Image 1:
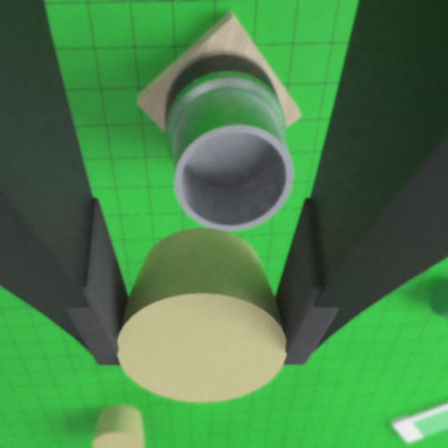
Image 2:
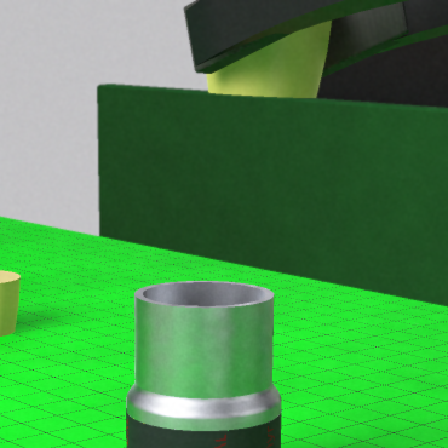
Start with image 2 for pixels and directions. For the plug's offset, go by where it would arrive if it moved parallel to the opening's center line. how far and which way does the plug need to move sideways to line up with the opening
14.8 mm left
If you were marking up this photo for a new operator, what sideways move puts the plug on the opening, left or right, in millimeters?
Left, 14.8 mm
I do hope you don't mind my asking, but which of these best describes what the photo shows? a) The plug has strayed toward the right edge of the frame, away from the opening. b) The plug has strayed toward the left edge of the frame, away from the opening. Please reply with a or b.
a
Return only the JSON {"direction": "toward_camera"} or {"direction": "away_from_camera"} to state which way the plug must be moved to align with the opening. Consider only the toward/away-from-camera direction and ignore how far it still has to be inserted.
{"direction": "toward_camera"}
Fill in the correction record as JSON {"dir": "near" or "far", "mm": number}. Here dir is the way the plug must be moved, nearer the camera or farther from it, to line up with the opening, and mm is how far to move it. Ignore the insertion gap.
{"dir": "near", "mm": 2.8}
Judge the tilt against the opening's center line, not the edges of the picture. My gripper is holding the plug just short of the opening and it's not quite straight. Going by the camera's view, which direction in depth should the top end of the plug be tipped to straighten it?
Toward the camera
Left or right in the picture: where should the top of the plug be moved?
Left
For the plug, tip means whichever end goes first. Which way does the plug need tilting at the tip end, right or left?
Right
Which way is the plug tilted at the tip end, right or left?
Left
